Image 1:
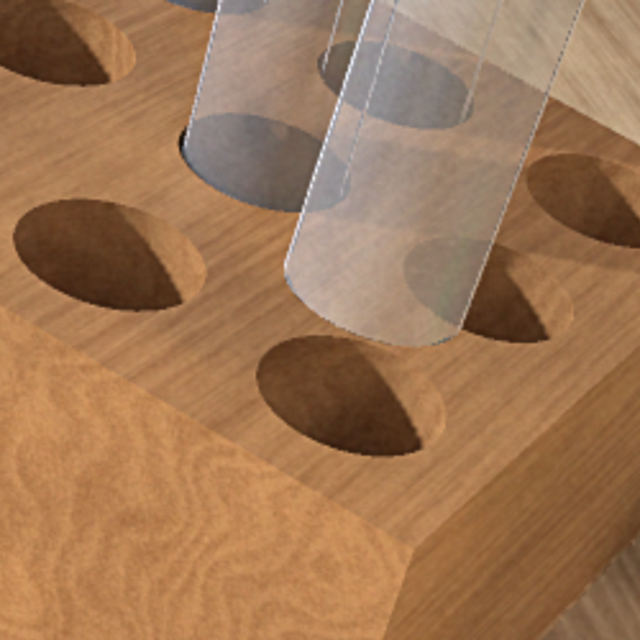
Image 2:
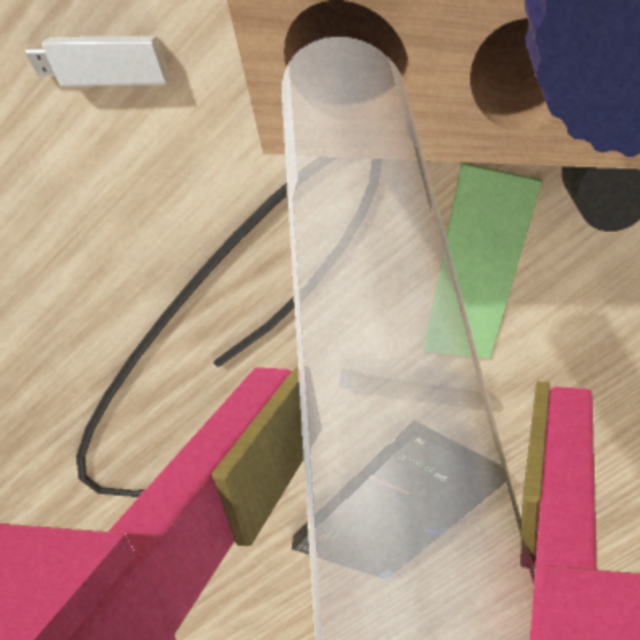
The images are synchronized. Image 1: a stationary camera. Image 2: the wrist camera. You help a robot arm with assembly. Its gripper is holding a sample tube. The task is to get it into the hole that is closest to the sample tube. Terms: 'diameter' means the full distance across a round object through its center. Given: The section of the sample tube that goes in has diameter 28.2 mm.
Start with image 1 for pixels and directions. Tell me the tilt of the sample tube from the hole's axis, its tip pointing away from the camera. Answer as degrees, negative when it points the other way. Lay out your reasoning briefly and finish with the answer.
If it were straight, the sample tube would be seen about 58° from end-on
It's seen about 63° from end-on
Its back end leans 63 - 58 = 5° farther from the camera, so its tip points closer to the camera
=> -5

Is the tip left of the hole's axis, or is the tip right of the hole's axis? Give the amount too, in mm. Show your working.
Tip at [372, 299], hole at [352, 394]
Gap along the axis ≈ 17.5 mm
Pushed straight in, it lands at [343, 390]
Its miss has a component of 9.6 px left
Scale that way ≈ 6.47 px/mm
Offset = 9.6 / 6.47 = 1.5 mm
=> 1.5 mm left

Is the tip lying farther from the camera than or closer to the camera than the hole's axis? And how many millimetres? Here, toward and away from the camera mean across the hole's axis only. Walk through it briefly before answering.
Image 1: tip at [372, 299], hole at [352, 394]
Image 2: tip at [346, 98], hole at [348, 66]
Let g be the gap along the axis, d the offset away from image 1's camera, and s the offset to the right in image 1
s ≈ -1.5 mm
In image 1 it looks 14.7 mm out along the axis: 0.82 g + 0.57 d = 14.7
In image 2 it looks -0.3 mm across the axis (right is positive): 0.89 d + 0.46 s = -0.3
Solving: g = 17.6 mm, d = 0.4 mm
=> 0.4 mm farther

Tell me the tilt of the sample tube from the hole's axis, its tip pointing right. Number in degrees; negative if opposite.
-2

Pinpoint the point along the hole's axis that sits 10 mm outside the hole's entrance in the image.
[368, 343]

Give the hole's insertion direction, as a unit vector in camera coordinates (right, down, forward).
[-0.32, 0.73, 0.60]

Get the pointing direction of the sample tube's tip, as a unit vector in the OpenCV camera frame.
[-0.36, 0.78, 0.52]

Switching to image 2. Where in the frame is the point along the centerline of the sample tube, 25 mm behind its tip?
[357, 162]

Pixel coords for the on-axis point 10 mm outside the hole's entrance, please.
[348, 87]

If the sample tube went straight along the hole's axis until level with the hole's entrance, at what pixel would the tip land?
[347, 59]

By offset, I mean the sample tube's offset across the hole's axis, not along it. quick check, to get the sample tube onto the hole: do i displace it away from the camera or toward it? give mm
away from the camera, 1.5 mm

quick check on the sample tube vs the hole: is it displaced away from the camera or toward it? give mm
toward the camera, 1.5 mm
